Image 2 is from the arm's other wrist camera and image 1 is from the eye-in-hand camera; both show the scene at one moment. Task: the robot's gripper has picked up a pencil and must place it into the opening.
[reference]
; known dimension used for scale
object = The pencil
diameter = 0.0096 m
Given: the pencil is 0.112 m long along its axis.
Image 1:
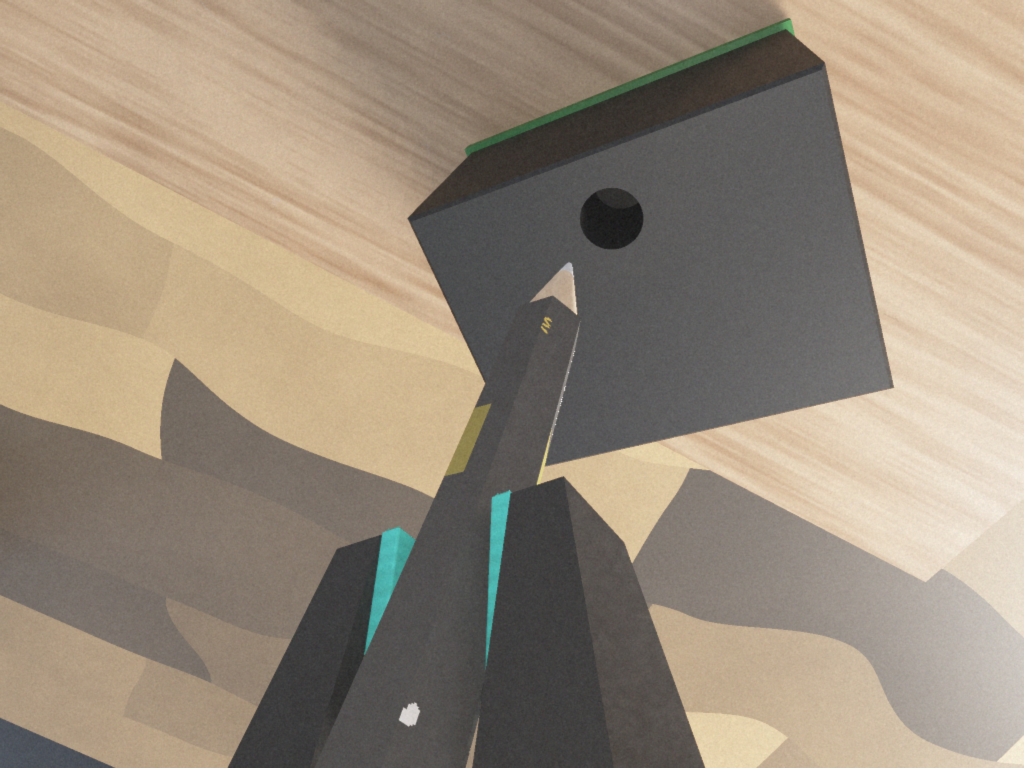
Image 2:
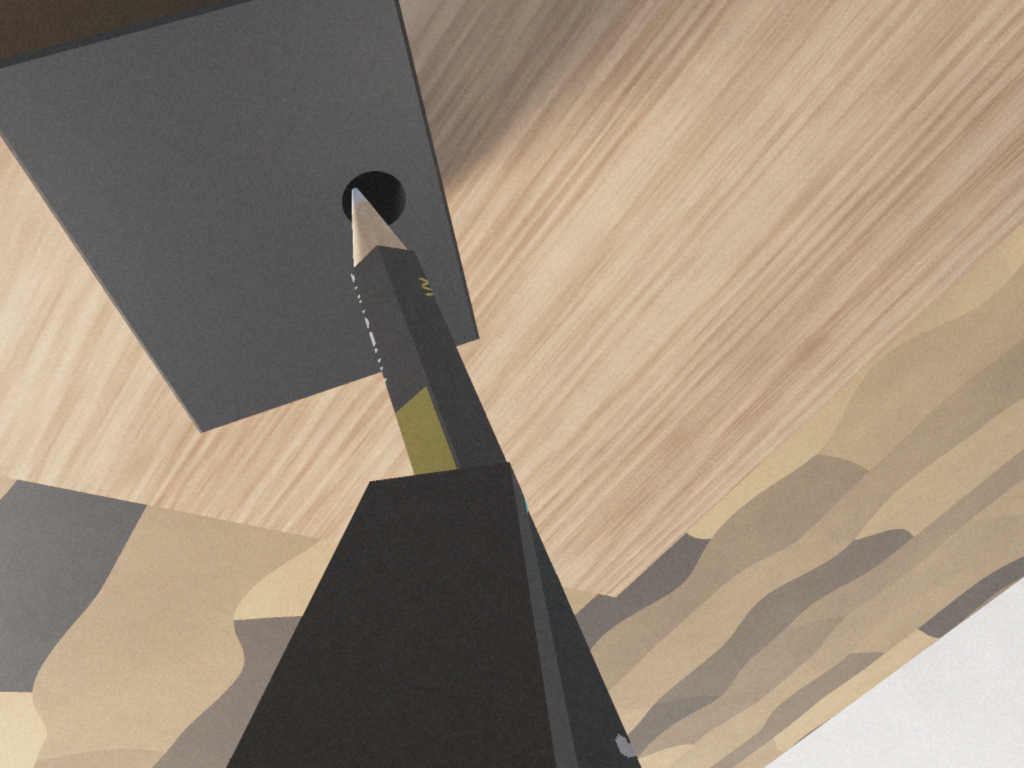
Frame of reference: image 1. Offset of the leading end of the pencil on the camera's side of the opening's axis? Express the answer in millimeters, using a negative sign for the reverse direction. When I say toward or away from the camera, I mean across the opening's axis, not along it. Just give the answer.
-6.4
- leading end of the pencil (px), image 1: [569, 265]
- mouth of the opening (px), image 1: [611, 219]
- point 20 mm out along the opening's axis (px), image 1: [600, 262]
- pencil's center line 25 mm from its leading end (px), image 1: [545, 333]
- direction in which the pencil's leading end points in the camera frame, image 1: [0.19, -0.49, 0.85]
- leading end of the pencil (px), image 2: [355, 191]
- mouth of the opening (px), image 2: [374, 201]
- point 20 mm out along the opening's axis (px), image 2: [401, 267]
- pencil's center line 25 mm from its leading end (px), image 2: [390, 284]
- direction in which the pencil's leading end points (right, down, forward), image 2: [-0.32, -0.64, 0.70]
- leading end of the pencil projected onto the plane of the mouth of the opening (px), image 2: [345, 165]
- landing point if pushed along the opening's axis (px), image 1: [575, 247]
